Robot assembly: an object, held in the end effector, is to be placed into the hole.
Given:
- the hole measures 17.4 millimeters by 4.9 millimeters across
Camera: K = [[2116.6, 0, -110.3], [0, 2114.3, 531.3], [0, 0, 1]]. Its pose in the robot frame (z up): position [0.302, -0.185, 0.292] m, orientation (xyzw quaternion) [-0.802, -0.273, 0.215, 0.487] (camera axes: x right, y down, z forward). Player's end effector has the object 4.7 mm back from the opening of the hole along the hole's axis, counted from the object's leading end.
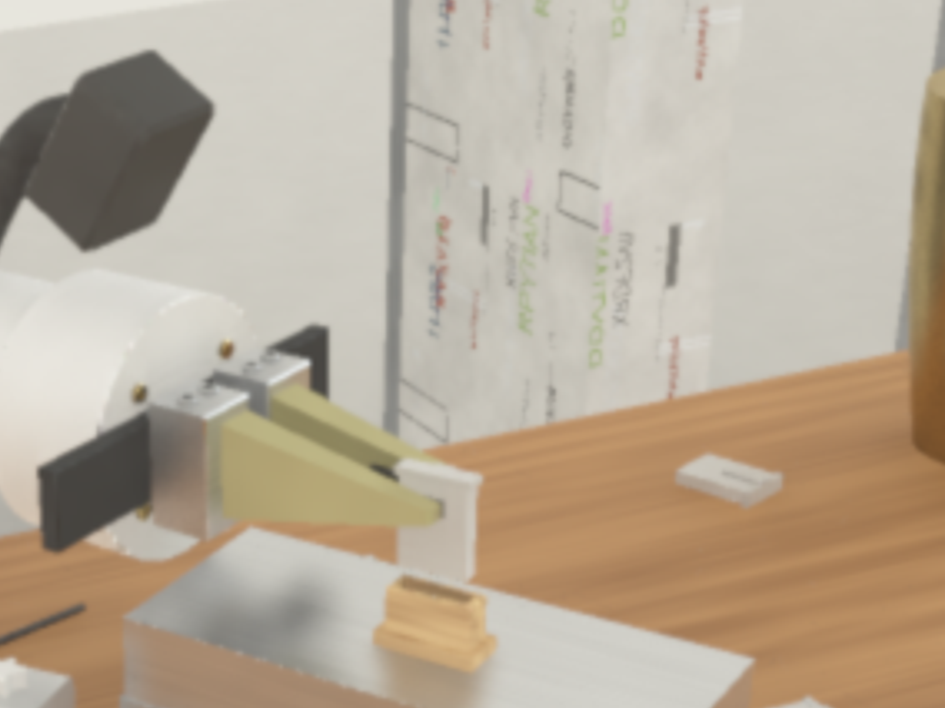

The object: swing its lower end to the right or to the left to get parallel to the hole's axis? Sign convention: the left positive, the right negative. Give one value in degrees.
0

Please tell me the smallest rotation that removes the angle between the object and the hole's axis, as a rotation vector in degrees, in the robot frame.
[0, 0, 0]

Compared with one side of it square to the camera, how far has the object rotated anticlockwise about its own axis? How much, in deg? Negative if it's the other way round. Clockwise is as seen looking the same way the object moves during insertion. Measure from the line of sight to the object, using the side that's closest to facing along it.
-27

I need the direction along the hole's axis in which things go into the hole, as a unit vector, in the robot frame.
[0.00, 0.00, -1.00]

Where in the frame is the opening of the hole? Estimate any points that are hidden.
(435,590)

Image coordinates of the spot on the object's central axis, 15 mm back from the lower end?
(436,511)

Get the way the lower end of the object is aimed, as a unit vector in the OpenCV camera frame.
[0.09, 0.90, 0.43]

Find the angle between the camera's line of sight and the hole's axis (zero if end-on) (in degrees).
62°

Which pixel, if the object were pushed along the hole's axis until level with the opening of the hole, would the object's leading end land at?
(434,589)

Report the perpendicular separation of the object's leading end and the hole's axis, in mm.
0.7 mm
